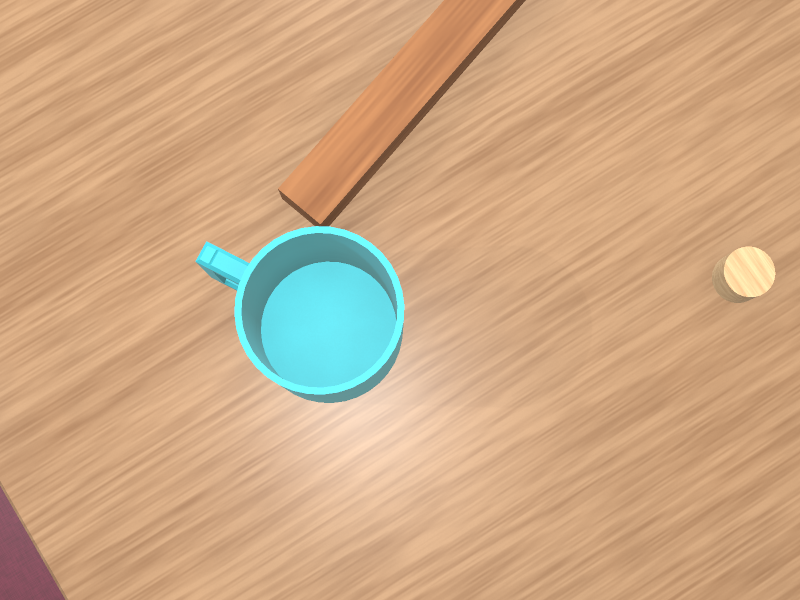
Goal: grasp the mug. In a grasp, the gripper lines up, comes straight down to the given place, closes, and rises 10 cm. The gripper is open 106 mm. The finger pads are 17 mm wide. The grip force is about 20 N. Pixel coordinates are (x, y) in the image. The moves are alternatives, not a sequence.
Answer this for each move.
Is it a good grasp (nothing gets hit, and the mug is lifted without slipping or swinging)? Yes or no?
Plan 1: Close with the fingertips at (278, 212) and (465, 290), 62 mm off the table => No
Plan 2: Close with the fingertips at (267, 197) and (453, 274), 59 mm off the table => No
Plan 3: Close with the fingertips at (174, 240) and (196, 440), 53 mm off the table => No
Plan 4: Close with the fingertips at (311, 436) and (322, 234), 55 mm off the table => Yes
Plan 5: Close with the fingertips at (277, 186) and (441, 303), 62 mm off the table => No
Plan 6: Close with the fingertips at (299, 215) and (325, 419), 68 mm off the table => Yes
